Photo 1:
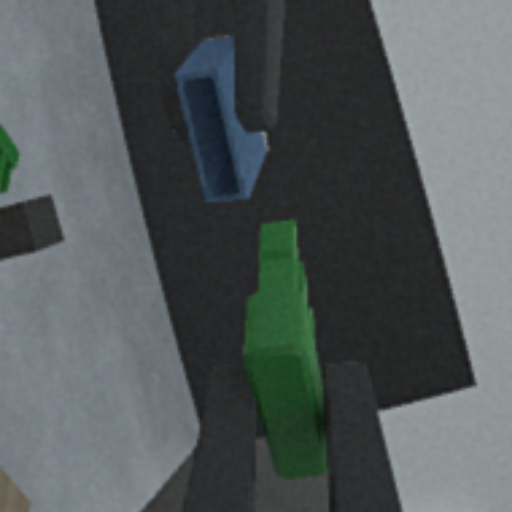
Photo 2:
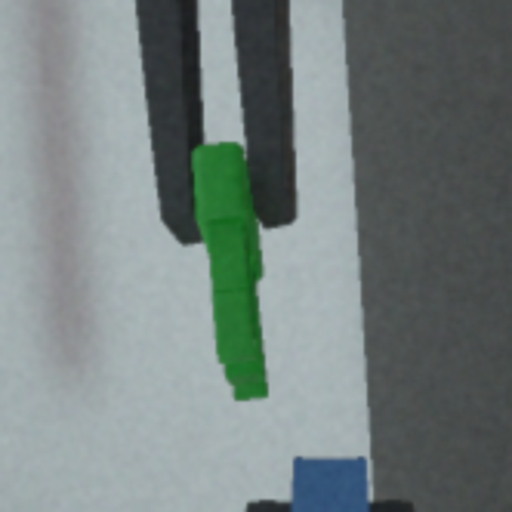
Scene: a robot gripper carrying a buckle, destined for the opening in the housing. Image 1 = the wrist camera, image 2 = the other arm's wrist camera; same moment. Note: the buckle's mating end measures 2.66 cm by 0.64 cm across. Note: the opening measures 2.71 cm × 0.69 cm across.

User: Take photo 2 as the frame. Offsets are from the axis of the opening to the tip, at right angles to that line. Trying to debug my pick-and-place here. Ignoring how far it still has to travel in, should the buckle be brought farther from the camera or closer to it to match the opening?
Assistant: Closer

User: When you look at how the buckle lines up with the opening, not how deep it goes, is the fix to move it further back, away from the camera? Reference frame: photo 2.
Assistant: No

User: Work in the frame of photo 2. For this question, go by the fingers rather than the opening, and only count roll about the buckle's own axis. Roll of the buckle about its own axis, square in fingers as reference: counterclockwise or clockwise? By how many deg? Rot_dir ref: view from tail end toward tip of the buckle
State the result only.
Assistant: Counterclockwise, 8.8 degrees

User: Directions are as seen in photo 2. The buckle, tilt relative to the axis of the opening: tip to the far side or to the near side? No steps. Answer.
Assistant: Near side

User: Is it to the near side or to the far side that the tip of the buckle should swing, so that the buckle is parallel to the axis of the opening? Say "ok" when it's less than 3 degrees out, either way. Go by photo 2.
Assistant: Far side

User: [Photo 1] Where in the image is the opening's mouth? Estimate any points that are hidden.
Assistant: (211, 138)

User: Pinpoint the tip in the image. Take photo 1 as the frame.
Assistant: (288, 272)

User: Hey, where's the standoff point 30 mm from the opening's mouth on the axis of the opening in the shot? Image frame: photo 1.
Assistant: (174, 204)

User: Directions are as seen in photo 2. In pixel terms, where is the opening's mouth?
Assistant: (330, 472)

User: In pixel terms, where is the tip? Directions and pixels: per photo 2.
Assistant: (244, 380)

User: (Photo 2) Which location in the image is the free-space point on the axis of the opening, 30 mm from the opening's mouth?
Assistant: (330, 279)

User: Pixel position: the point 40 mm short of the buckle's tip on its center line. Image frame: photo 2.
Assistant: (226, 184)

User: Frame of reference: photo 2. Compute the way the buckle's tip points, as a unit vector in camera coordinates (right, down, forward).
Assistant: [0.13, 0.85, -0.51]

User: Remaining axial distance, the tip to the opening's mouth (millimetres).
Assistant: 19 mm

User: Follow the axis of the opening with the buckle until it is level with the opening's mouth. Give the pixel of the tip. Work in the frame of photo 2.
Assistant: (241, 489)

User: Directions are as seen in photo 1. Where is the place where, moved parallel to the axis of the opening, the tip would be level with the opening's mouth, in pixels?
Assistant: (299, 224)
